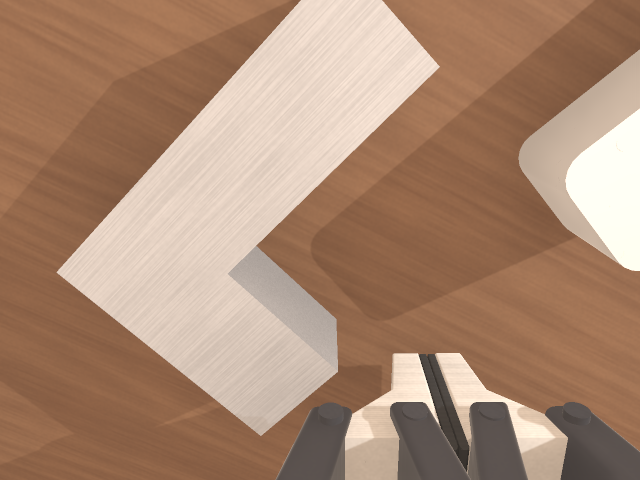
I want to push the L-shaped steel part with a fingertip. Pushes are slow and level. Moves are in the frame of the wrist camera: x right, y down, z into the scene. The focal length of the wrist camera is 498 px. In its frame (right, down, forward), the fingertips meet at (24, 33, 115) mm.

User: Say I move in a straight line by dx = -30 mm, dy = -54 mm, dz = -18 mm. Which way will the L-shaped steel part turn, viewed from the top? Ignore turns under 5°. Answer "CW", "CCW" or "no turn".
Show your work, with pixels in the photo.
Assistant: The push goes from (424, 381) to (291, 128).
In the photo, it goes mostly up.
The center of mass is at (246, 217). Projected to the push's height, it's at (248, 213).
The push's line passes right of the center of mass.
Pushing up, right of the center of mass, turns it counterclockwise.
Answer: CCW

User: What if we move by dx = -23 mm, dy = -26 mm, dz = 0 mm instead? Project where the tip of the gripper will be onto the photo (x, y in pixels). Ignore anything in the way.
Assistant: (327, 269)
